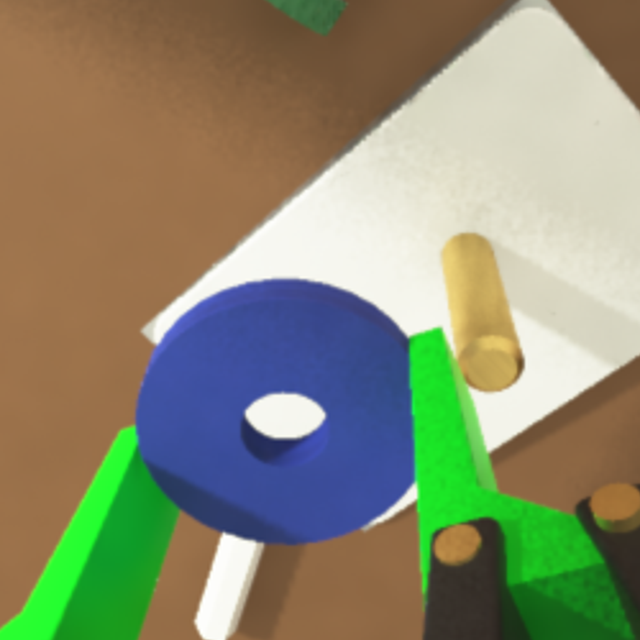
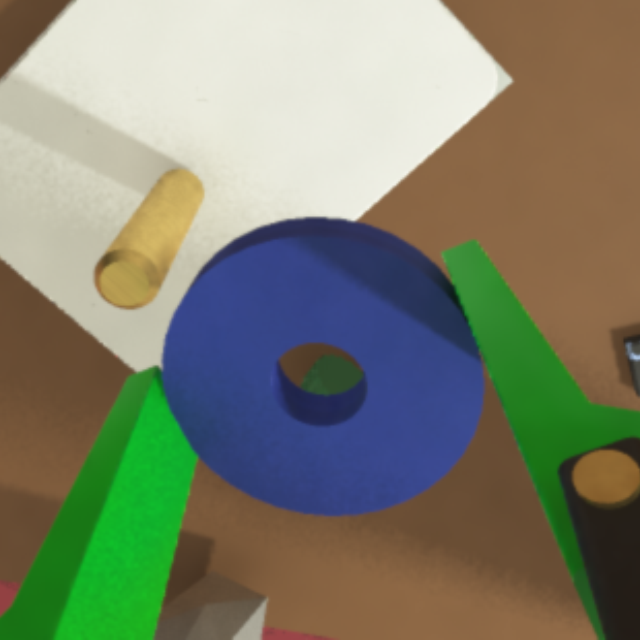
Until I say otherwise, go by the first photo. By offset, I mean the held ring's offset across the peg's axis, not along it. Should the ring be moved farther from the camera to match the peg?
Yes

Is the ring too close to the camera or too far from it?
Too close

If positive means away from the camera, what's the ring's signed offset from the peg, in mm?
-5.0 mm

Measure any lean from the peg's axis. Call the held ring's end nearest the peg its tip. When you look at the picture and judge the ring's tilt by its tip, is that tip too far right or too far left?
The tip is too far left.

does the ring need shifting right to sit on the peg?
yes

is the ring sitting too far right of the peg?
no
